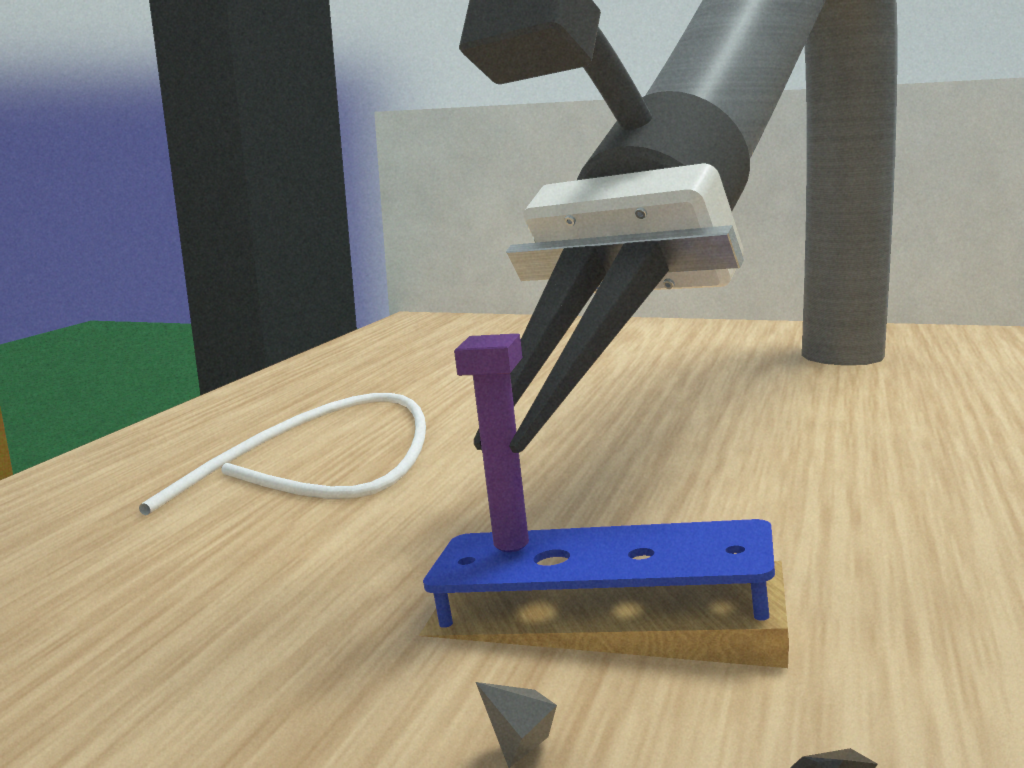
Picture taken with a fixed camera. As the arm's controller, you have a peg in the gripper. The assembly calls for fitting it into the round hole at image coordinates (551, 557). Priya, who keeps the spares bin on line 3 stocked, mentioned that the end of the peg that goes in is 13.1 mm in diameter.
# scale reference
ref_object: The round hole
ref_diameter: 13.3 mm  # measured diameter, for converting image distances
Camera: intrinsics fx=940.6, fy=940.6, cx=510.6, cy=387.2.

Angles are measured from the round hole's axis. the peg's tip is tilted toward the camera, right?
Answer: no
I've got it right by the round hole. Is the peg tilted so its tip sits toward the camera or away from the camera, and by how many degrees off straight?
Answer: Tip away from the camera, 3°
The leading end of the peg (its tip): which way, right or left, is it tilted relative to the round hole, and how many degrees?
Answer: Left, 2°
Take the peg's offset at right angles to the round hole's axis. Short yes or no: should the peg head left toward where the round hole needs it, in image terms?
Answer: No
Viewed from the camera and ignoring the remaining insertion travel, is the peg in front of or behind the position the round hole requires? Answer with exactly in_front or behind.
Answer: behind
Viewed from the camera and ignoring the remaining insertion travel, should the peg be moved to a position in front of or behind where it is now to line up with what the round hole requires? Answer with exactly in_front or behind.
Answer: in_front
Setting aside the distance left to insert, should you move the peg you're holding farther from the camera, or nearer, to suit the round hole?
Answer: Nearer
